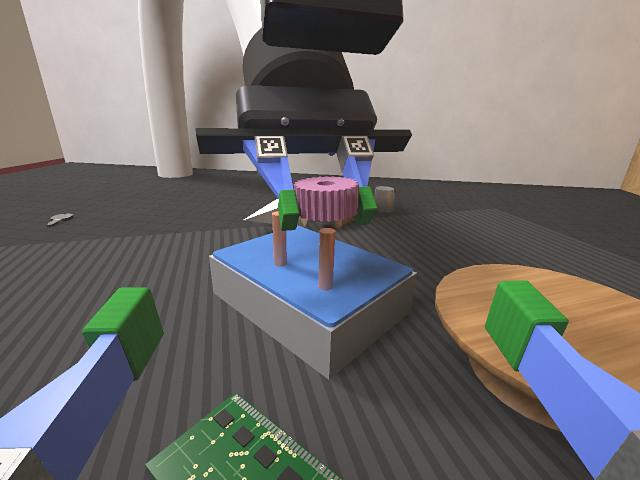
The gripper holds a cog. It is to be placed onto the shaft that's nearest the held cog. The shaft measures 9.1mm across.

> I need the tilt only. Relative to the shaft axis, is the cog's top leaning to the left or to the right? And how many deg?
3 deg left

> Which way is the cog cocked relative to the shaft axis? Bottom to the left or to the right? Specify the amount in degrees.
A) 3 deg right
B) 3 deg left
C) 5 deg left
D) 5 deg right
A

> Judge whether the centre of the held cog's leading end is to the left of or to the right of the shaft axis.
Left

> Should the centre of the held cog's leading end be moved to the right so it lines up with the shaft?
Yes

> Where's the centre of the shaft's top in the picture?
(327, 230)

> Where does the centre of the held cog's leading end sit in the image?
(326, 211)

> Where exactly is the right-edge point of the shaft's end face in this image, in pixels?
(335, 230)

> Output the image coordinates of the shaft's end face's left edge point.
(319, 230)

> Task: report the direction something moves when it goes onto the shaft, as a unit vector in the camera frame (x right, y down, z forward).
[-0.02, 0.92, 0.39]

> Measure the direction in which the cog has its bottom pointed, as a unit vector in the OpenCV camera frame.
[0.02, 0.92, 0.39]

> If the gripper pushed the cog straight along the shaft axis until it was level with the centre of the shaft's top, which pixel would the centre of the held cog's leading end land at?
(325, 231)

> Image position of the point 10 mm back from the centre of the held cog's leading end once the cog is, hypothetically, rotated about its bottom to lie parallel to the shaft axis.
(327, 193)

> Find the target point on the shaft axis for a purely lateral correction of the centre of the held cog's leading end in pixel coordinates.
(328, 210)
